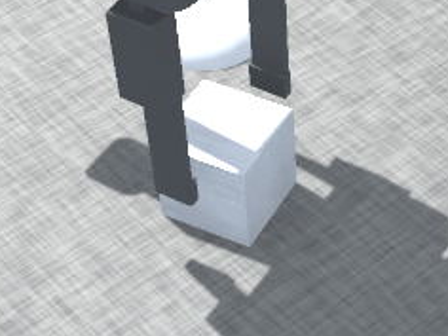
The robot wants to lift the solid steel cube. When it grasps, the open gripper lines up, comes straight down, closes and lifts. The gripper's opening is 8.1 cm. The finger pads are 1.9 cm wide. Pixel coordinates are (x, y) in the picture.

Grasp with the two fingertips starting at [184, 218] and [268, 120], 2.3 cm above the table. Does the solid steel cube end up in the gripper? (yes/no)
yes
